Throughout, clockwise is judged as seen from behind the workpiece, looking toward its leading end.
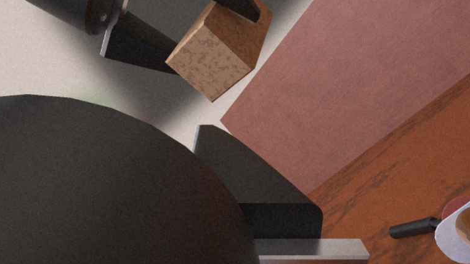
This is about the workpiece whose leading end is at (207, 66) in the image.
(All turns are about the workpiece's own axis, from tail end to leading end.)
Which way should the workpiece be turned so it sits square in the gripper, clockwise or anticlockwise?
Clockwise

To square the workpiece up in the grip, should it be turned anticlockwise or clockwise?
Clockwise
